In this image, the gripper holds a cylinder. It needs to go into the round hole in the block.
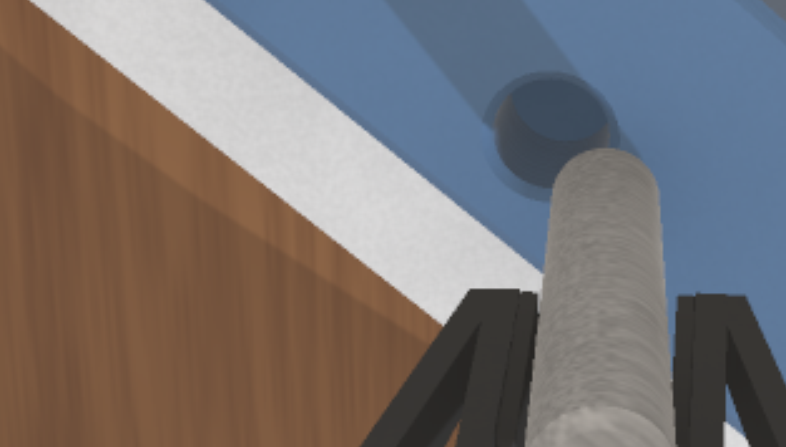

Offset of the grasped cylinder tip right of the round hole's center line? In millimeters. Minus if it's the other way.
6.9
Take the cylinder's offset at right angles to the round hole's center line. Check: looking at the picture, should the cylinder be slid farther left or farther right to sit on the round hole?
Farther left
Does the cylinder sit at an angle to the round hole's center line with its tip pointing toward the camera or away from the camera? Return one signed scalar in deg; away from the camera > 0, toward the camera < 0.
3
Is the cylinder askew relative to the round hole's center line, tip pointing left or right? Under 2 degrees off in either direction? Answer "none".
left
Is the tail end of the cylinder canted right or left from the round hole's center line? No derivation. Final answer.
right
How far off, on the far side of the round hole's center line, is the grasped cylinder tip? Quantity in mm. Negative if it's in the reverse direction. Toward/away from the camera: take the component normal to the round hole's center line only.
4.5
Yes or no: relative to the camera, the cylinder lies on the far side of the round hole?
Yes
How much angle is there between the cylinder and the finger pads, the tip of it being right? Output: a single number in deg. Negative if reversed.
-4
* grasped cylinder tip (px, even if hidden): (605, 195)
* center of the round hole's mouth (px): (550, 137)
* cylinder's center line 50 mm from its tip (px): (601, 400)
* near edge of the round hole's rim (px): (563, 83)
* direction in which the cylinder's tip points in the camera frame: [-0.09, -0.28, 0.96]
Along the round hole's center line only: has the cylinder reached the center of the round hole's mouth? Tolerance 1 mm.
yes
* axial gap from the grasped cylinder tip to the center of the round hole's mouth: 0.5 mm
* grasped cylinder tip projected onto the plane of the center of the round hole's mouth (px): (606, 193)
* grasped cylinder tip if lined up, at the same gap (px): (550, 138)
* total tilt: 4 degrees
